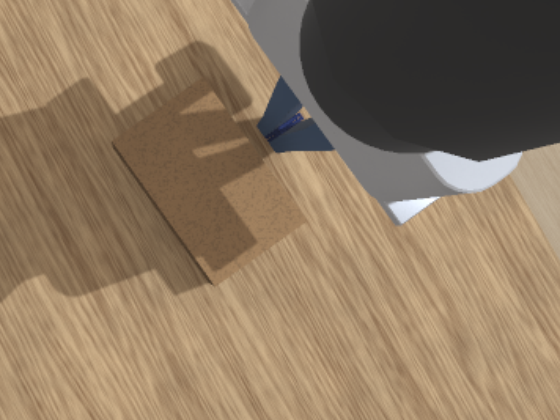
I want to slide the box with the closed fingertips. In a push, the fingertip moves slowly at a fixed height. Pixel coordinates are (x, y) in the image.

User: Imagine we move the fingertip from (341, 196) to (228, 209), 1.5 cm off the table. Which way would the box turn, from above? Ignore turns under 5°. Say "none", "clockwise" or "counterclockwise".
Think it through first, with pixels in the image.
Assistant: In the image, it goes mostly left.
The center of mass is at (205, 182).
The push's line passes below the center of mass.
Pushing left, below the center of mass, turns it clockwise.
Answer: clockwise
